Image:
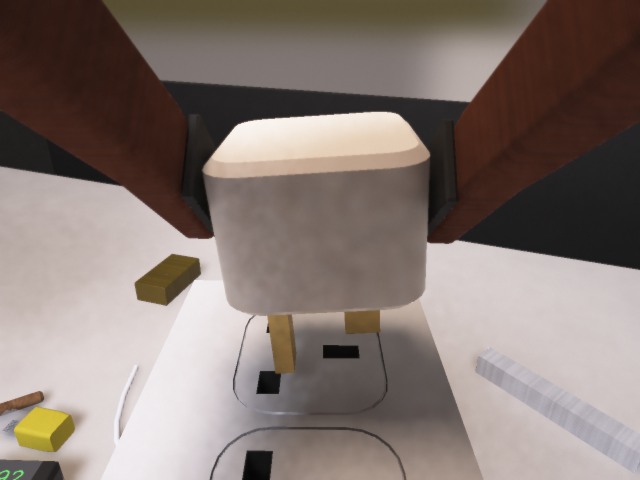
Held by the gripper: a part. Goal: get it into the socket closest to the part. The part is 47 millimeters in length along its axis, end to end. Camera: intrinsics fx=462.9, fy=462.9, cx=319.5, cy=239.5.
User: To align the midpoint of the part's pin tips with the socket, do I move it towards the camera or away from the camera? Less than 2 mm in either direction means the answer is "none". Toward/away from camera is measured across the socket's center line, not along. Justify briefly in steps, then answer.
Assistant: Bottom at [330, 330], socket at [311, 351]
Gap along the axis ≈ 9.4 mm
Pushed straight in, it lands at [329, 362]
Its miss has a component of 10.4 px towards the camera
Scale that way ≈ 2.68 px/mm
Offset = 10.4 / 2.68 = 3.9 mm
Answer: away
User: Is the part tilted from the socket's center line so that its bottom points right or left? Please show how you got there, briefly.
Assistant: Bottom at [330, 330]
30 mm back along its center line: [321, 213]
If it were straight, that would be at [333, 212]
The difference has a component of 12.2 px left
At about 4.84 px/mm, that's 12.2 / 4.84 = 2.5 mm
Its top leans asin(2.5 / 30) = 5° that way, so its bottom points right
Answer: right
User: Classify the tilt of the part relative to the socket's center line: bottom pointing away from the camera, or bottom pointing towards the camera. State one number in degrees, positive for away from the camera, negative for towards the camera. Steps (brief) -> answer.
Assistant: If it were straight, the part would be seen about 53° from end-on
It's seen about 53° from end-on
Its top leans 53 - 53 = 0°
Answer: 0
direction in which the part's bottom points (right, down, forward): [0.07, 0.90, 0.44]
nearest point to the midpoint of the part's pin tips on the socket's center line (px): [311, 320]
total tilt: 5°
